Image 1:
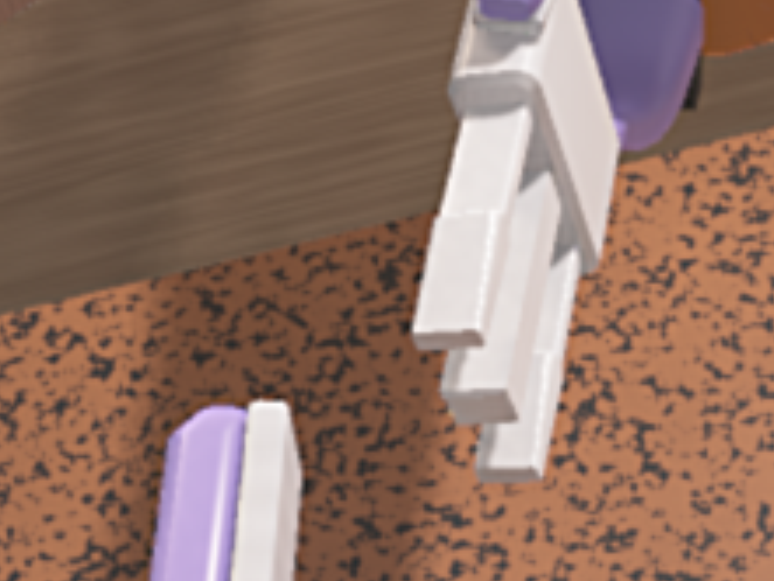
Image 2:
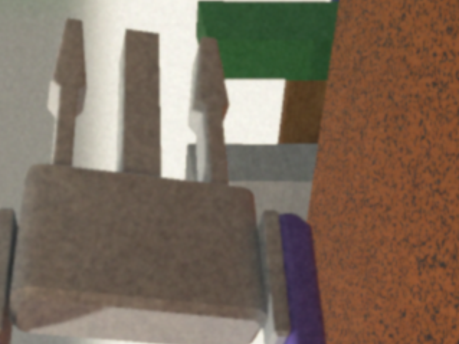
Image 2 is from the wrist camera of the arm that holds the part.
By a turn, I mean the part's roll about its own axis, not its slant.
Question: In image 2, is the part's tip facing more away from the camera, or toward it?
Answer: Away
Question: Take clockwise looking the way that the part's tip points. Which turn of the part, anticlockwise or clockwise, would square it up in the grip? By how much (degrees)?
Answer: 10 deg anticlockwise
